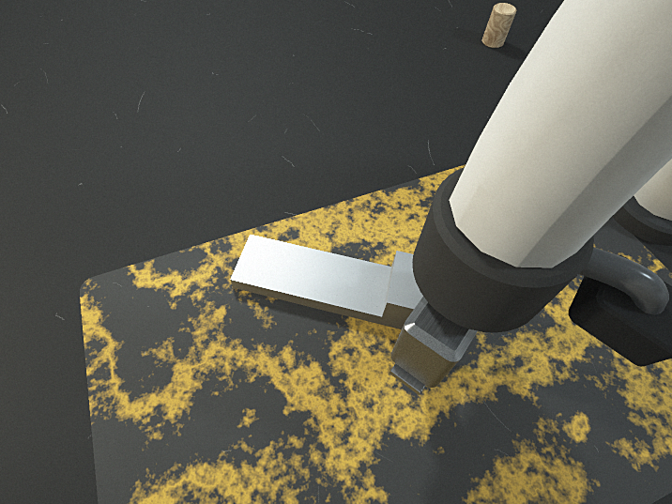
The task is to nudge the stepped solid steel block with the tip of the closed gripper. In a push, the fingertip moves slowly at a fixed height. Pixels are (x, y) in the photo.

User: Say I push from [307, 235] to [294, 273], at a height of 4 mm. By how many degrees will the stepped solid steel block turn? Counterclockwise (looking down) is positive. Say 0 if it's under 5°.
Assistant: 25
